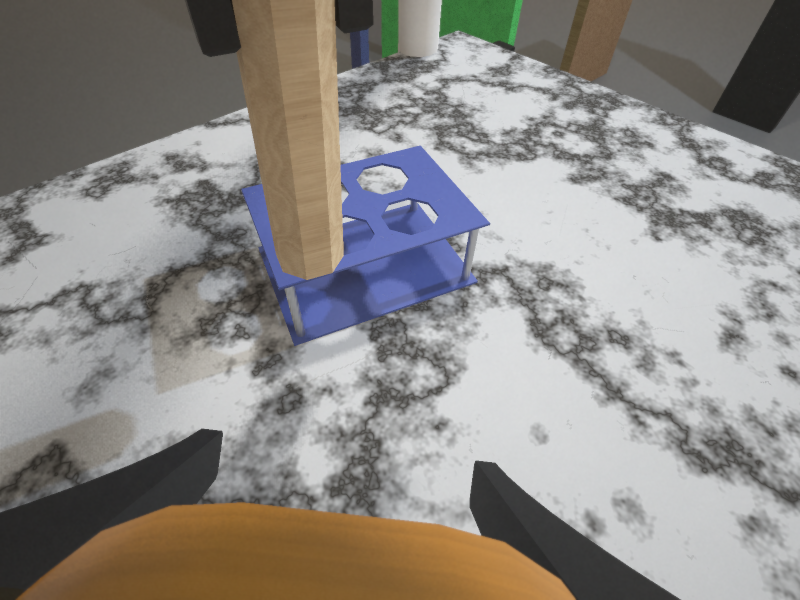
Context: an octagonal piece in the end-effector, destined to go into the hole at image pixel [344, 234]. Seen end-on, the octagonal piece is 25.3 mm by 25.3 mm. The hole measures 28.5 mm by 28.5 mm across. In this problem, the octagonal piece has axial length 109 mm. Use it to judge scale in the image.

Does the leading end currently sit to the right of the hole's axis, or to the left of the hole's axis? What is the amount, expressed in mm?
left, 16.6 mm
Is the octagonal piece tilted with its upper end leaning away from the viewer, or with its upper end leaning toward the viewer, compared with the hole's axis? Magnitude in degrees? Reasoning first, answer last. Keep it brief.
If it were straight, the octagonal piece would be seen about 46° from end-on
It's seen about 45° from end-on
Its upper end leans 46 - 45 = 1° toward the viewer, so its leading end points away from the viewer
So: toward, 1 deg
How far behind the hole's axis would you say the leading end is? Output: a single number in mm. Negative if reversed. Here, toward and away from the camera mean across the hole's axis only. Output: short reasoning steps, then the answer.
Leading end at (309, 255), hole at (344, 234)
Gap along the axis ≈ 25.6 mm
Pushed straight in, it lands at (317, 295)
Its miss has a component of 57.5 px toward the viewer
Scale that way ≈ 1.48 px/mm
Offset = 57.5 / 1.48 = 38.9 mm
So: -38.9
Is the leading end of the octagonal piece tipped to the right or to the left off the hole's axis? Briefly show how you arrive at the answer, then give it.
Leading end at (309, 255)
50 mm back along its center line: (297, 145)
If it were straight, that would be at (289, 144)
The difference has a component of 7.4 px to the right
At about 3.13 px/mm, that's 7.4 / 3.13 = 2.4 mm
Its upper end leans asin(2.4 / 50) = 3° that way, so its leading end points to the left
So: left
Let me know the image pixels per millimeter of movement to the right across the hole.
2.0
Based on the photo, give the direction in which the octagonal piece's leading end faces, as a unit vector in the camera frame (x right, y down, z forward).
[-0.05, 0.65, 0.76]
